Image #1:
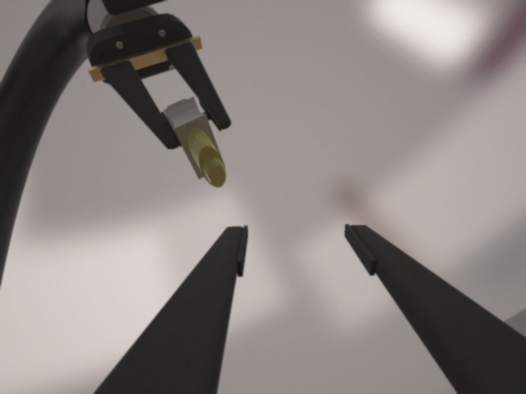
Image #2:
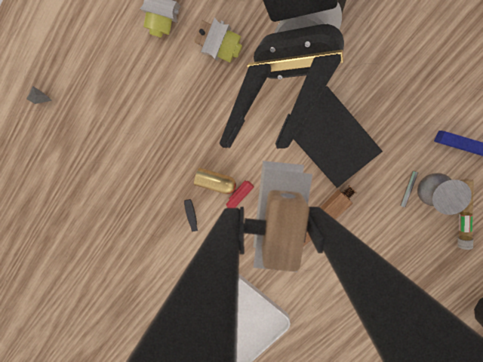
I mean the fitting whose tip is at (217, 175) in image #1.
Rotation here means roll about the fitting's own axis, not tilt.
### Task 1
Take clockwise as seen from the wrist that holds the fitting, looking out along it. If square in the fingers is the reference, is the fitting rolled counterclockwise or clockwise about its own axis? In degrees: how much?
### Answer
clockwise, 6.2°

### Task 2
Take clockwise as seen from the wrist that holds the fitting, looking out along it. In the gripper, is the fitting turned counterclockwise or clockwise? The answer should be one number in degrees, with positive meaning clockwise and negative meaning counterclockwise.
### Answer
6.2
